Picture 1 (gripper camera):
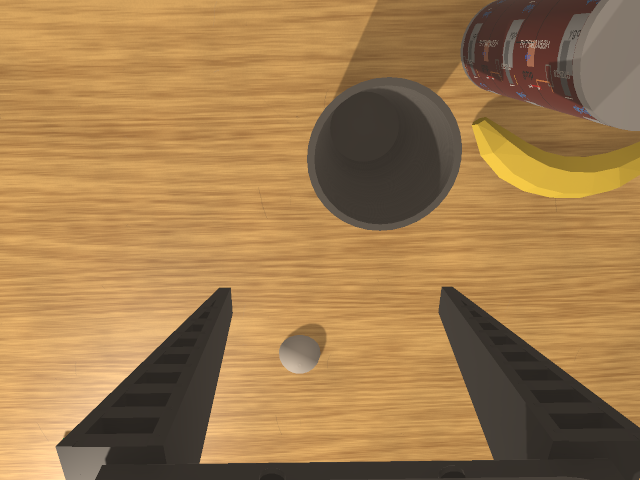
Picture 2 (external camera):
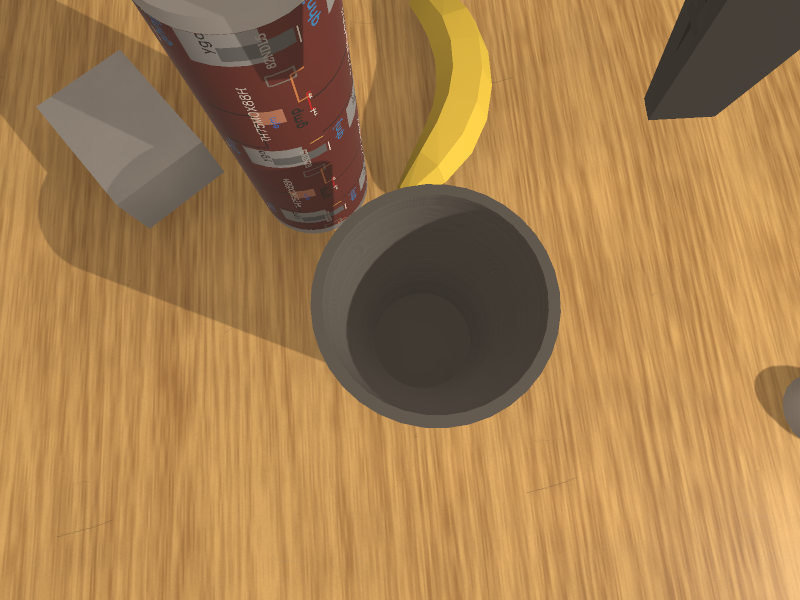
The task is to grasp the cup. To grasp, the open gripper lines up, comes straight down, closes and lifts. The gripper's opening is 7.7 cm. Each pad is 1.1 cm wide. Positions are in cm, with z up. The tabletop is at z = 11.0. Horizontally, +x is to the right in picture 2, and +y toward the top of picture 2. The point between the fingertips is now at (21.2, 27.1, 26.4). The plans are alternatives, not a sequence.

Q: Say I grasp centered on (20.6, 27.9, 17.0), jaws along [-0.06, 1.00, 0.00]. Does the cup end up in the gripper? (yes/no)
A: no

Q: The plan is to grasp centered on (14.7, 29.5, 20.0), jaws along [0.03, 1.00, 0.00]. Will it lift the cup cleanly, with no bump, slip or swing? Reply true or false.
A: false

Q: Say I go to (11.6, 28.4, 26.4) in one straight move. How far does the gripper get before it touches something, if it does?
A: All the way
